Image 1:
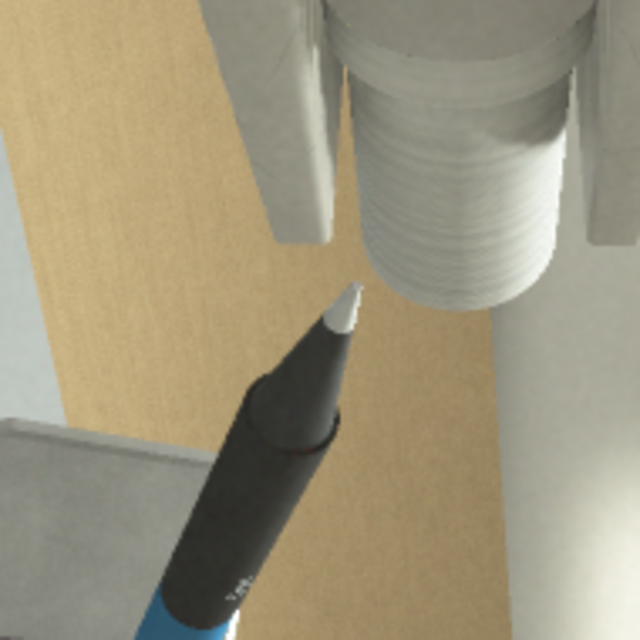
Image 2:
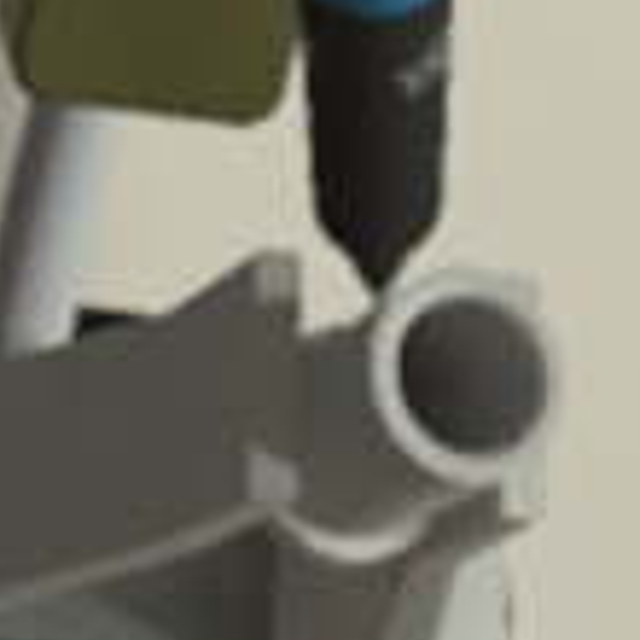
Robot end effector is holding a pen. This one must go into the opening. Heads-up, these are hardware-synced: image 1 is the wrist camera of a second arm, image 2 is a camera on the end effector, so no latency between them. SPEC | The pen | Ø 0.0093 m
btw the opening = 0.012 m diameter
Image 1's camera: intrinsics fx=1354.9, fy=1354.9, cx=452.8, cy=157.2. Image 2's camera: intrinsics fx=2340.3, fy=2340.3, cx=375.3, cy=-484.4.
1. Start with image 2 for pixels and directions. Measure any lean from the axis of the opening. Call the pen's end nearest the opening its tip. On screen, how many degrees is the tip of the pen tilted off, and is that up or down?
5°, down
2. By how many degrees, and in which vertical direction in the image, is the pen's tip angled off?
5° down
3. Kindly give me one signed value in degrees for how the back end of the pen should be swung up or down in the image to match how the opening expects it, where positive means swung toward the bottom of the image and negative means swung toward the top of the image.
+5°
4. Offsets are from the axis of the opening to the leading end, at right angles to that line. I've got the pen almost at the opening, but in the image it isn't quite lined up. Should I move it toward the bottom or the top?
bottom
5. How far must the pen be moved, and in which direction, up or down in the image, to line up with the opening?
4.1 mm down
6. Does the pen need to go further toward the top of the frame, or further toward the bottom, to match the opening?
Further toward the bottom
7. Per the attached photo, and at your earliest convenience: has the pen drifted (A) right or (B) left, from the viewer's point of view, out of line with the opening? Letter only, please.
B
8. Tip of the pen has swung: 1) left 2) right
2
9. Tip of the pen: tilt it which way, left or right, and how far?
20° to the left
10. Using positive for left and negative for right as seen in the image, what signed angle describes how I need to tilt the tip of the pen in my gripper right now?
20°
